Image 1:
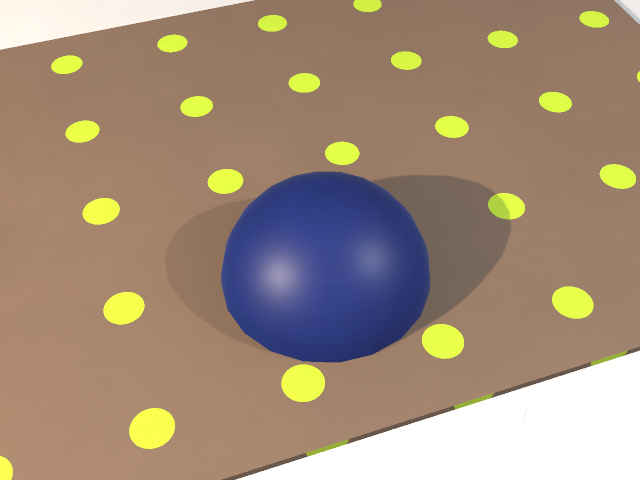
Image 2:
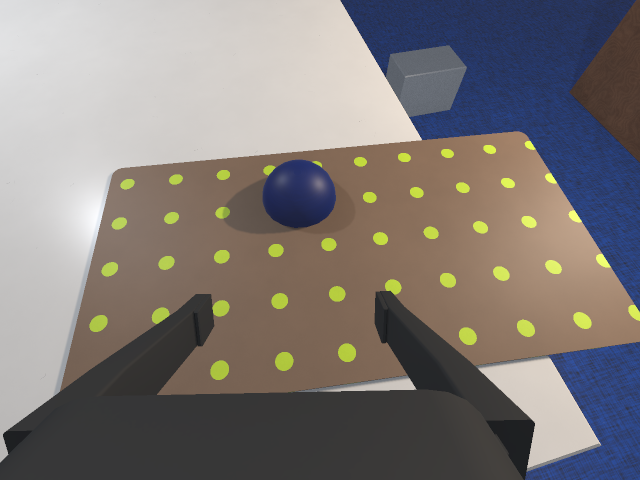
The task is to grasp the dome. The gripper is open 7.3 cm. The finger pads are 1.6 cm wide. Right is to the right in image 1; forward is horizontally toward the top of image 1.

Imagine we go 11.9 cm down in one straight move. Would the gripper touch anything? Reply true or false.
true
